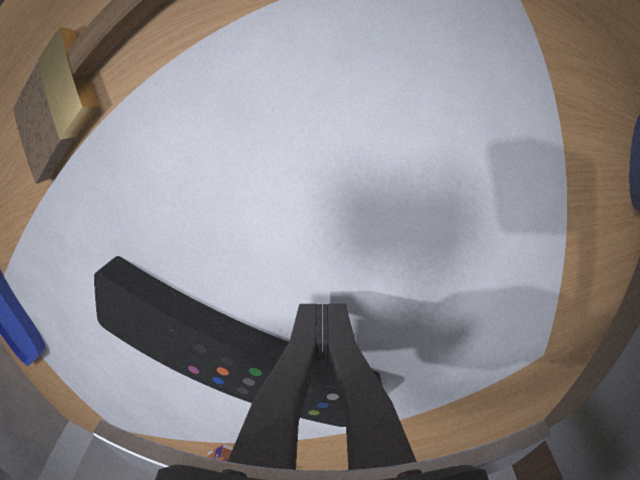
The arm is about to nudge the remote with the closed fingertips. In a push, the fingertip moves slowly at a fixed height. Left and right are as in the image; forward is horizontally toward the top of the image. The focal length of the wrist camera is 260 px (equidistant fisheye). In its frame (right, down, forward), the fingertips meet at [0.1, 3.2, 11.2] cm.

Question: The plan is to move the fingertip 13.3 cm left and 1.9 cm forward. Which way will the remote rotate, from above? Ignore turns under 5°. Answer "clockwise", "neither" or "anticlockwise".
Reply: neither

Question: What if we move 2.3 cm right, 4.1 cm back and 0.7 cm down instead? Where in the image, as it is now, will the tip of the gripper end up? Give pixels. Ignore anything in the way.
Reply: [363, 358]

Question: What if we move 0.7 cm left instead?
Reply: [307, 312]
